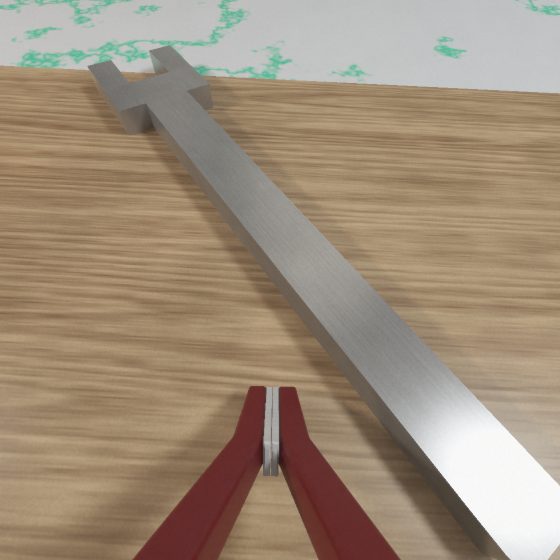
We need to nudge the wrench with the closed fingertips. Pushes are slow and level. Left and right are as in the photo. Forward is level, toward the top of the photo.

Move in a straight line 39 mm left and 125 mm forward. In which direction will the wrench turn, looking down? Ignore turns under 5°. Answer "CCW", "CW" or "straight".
straight

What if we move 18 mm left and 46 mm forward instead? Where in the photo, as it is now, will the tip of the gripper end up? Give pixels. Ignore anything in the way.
(229, 280)
